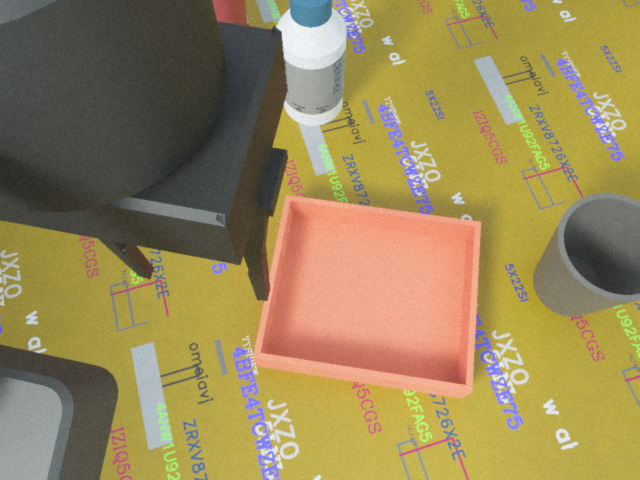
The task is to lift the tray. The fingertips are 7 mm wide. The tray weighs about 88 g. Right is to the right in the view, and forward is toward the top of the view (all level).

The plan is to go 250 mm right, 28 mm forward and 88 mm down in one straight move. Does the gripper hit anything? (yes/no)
yes
